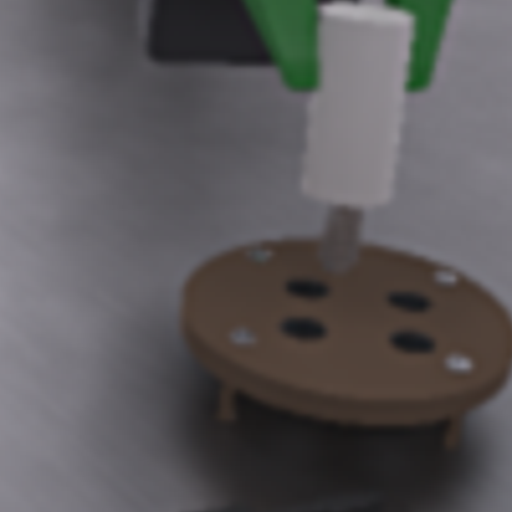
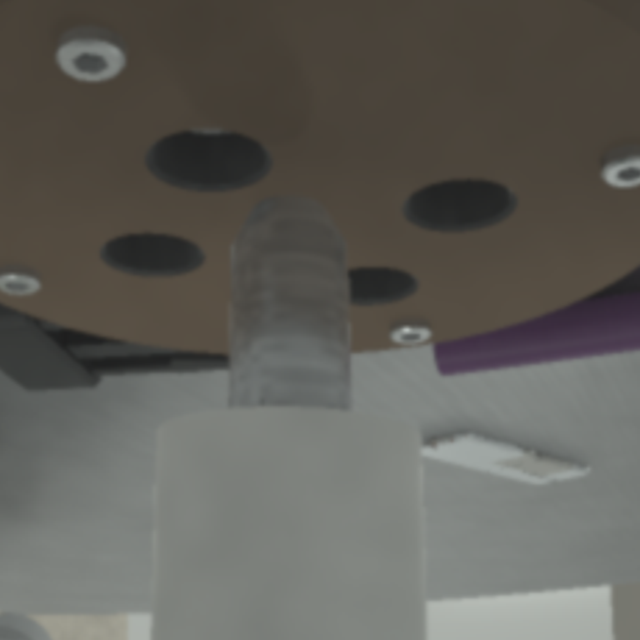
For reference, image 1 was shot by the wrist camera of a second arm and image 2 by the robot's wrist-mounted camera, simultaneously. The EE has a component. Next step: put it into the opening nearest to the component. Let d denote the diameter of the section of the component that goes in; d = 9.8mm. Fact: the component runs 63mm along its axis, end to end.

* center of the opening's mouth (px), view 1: [307, 288]
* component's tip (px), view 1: [336, 267]
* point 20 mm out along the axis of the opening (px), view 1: [316, 212]
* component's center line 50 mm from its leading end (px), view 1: [360, 69]
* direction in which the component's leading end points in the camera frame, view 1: [-0.03, 0.87, 0.49]
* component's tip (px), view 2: [288, 212]
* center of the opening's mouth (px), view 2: [208, 162]
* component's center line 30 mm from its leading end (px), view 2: [290, 565]
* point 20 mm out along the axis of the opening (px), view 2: [203, 378]
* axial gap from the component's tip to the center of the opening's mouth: 5 mm
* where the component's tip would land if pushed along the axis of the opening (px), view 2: [288, 160]
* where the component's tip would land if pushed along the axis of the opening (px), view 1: [334, 286]

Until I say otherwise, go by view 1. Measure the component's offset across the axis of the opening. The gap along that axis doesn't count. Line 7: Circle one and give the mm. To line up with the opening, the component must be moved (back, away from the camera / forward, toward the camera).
Forward, toward the camera, 3 mm

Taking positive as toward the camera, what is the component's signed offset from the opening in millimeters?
-3 mm

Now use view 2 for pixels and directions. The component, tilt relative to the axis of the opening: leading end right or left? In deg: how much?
0 deg
